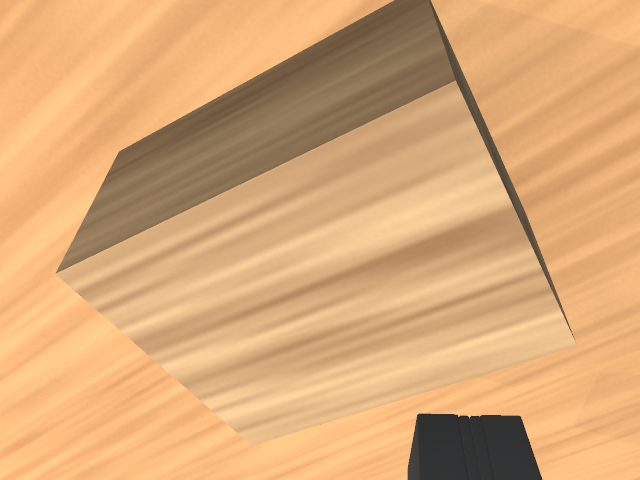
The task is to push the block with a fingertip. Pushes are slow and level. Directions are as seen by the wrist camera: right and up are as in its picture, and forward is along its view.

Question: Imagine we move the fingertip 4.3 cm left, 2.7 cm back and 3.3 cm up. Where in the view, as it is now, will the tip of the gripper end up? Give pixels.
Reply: [253, 308]

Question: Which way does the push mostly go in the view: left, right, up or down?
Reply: left

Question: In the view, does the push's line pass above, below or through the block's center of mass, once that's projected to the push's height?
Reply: Below it

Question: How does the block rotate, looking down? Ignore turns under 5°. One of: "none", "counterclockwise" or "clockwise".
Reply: clockwise

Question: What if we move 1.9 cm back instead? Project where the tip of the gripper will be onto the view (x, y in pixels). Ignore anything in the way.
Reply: [484, 479]
